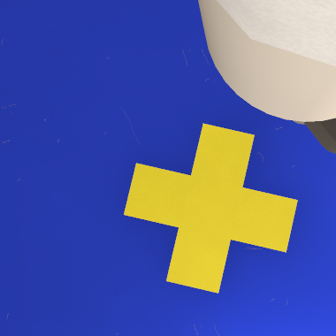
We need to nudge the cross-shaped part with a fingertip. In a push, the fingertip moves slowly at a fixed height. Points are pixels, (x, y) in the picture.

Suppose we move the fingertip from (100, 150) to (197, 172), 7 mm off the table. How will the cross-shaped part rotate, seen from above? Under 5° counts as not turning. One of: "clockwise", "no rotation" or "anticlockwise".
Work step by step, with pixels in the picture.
In the picture, it goes mostly right.
The center of mass is at (211, 207).
The push's line passes above the center of mass.
Pushing right, above the center of mass, turns it clockwise.
Answer: clockwise
